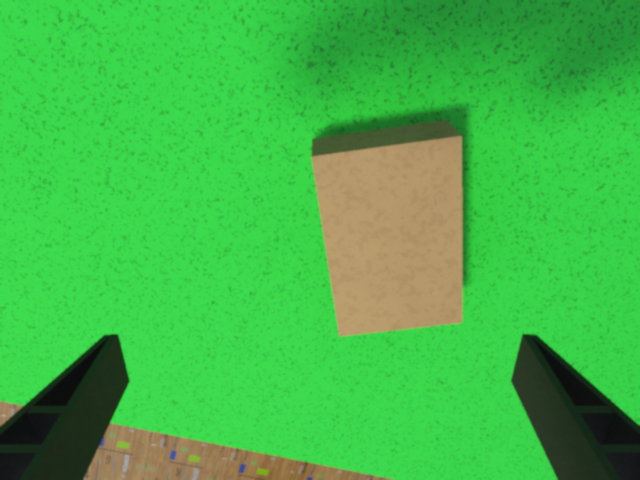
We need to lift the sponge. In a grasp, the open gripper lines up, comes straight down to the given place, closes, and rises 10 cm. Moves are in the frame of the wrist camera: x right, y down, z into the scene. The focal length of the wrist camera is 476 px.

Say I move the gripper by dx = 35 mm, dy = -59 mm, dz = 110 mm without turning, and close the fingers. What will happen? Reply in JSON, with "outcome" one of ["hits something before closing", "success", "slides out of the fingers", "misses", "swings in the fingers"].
{"outcome": "success"}

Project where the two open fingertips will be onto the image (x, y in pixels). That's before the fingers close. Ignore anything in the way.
(286, 183) and (494, 182)

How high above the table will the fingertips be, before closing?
24 mm
